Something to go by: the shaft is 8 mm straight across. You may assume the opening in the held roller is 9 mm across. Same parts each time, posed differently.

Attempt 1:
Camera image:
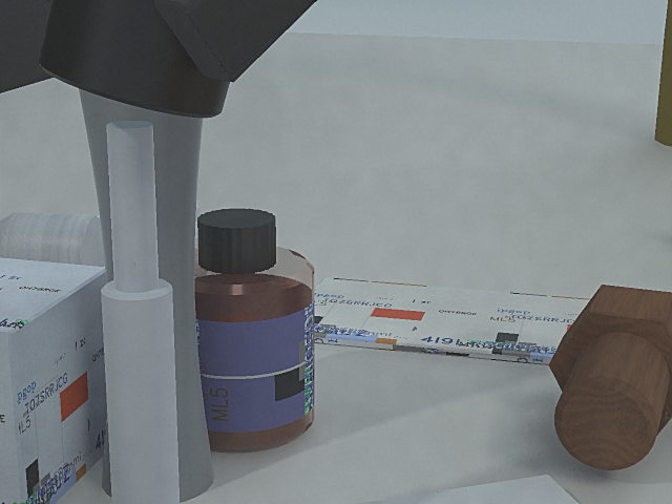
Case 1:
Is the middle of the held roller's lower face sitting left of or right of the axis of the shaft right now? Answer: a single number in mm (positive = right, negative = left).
0

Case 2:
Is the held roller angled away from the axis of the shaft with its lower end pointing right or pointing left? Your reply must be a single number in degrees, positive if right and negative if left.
-17

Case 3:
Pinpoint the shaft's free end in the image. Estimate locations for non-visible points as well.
(129, 124)

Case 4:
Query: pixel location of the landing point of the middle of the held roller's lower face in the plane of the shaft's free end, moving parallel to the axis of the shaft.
(132, 124)

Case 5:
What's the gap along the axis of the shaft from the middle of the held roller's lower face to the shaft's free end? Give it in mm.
6 mm

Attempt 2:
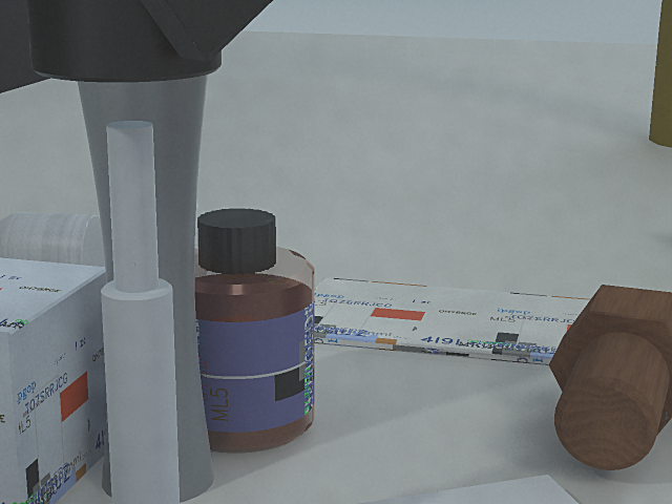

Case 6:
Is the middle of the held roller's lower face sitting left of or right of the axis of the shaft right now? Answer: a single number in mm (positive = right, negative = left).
0

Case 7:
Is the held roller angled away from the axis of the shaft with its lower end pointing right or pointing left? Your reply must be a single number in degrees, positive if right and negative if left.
0

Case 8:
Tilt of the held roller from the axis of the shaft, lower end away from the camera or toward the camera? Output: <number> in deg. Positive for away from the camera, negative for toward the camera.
0

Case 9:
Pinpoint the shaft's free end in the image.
(129, 124)

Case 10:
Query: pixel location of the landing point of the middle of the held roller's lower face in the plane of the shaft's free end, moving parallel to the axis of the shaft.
(130, 124)

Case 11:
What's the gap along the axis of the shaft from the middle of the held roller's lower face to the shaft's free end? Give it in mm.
10 mm

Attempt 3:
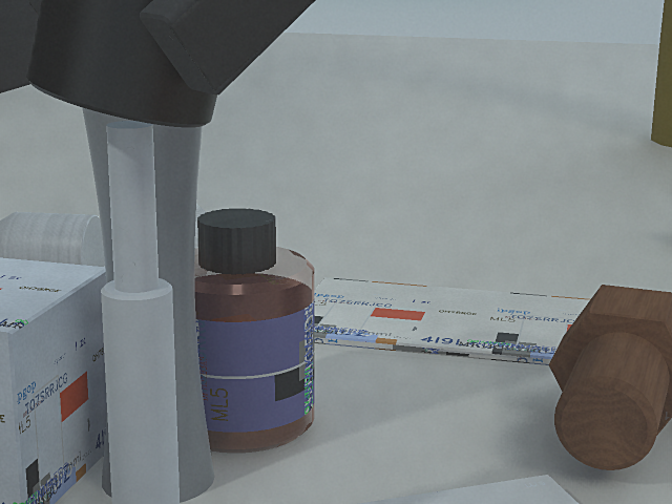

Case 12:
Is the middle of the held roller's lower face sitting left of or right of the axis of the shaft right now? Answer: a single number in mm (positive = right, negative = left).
-2

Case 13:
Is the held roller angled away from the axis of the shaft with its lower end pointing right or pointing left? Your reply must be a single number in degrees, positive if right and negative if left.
-15

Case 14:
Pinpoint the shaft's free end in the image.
(129, 124)

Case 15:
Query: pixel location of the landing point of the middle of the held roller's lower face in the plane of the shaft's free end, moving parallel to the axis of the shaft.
(120, 124)

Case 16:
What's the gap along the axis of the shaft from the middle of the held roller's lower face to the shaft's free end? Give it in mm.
4 mm

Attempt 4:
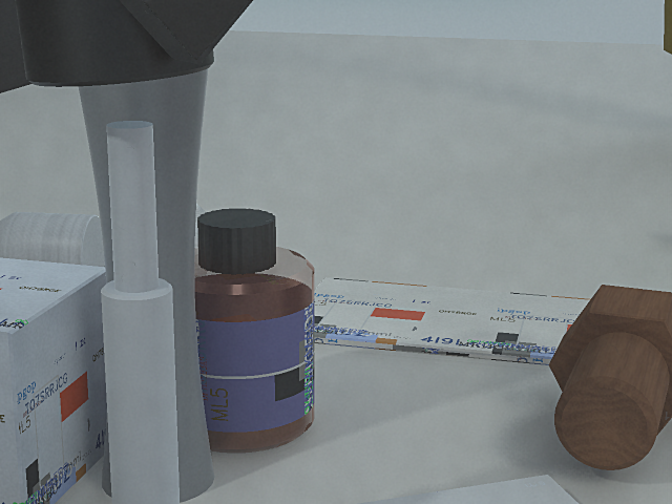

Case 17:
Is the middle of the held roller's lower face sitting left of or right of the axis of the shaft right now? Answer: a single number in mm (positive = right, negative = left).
-1

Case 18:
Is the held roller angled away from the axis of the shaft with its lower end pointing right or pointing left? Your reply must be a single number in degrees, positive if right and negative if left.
4

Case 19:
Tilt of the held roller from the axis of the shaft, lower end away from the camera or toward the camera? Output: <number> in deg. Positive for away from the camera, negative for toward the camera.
-2

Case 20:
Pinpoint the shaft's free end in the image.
(129, 124)

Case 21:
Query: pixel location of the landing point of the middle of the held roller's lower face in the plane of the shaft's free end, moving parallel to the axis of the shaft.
(124, 123)

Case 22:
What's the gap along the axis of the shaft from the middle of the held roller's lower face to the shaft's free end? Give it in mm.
9 mm
